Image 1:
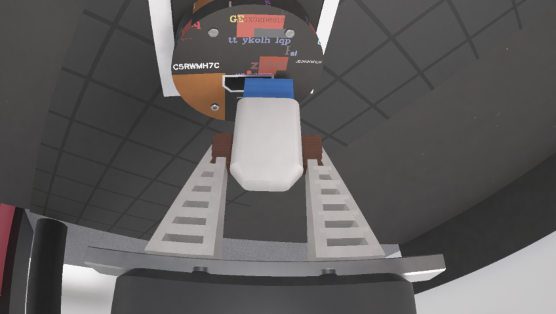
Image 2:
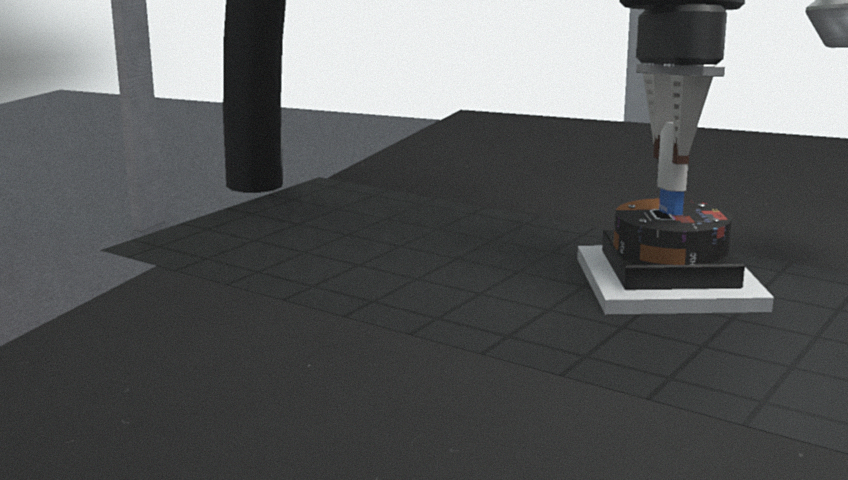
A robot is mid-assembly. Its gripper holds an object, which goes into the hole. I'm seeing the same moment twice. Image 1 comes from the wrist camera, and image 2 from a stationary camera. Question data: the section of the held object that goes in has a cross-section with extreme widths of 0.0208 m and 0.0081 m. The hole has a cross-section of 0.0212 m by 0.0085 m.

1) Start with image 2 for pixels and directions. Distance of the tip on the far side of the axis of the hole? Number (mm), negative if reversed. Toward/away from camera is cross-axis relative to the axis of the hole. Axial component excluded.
-8.0
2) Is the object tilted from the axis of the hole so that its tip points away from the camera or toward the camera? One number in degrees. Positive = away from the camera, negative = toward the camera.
-9
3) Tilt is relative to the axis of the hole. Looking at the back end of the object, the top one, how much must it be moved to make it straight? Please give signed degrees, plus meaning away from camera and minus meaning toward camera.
-9°
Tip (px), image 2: [669, 212]
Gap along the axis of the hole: 3.9 mm
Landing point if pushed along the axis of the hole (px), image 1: [267, 79]
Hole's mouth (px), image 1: [247, 83]
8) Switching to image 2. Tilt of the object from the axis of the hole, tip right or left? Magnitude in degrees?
0 deg
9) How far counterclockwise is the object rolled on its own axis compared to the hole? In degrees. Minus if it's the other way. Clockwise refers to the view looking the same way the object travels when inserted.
5
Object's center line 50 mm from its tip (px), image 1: [266, 179]
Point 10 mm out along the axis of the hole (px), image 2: [662, 198]
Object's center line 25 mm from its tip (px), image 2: [672, 170]
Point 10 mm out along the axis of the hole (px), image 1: [249, 98]
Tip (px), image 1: [268, 85]
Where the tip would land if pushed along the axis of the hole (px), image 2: [669, 218]
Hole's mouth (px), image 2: [661, 214]
